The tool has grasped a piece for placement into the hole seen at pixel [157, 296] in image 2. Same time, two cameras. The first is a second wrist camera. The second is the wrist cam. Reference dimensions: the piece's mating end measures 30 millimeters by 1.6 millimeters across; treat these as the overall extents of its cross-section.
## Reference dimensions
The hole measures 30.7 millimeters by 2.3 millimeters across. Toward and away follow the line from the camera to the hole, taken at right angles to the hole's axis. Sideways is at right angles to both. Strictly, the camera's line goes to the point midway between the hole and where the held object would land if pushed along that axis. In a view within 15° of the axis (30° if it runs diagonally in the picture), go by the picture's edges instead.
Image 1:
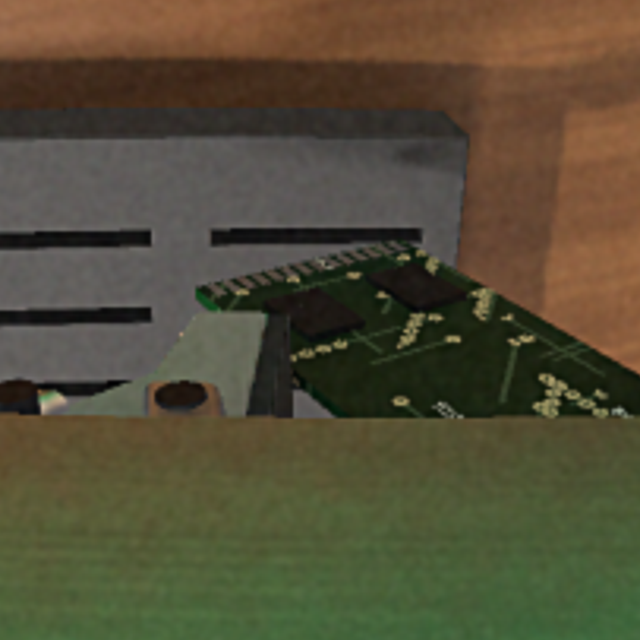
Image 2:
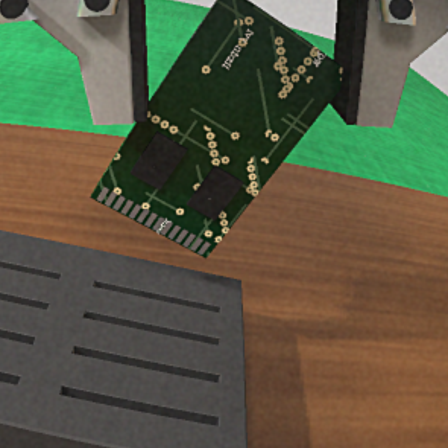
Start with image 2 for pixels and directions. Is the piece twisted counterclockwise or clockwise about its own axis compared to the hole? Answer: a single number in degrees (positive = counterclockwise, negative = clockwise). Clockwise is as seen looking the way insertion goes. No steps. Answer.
4
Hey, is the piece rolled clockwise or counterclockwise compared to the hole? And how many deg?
counterclockwise, 4 deg
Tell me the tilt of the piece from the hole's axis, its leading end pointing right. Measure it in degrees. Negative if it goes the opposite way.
-20
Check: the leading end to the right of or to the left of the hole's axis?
left
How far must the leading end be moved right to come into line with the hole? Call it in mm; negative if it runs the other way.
5.2
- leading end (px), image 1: [301, 267]
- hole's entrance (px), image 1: [319, 236]
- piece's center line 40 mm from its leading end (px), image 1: [494, 397]
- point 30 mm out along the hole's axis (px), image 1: [360, 323]
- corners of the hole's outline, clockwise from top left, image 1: [211, 229], [424, 227], [422, 243], [211, 245]
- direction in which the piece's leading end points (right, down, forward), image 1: [-0.54, -0.36, 0.76]
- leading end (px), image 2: [149, 227]
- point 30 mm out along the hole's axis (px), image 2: [184, 183]
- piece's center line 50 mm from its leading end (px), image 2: [284, 39]
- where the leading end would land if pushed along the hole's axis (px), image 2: [137, 287]
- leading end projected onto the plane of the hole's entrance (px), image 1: [283, 222]
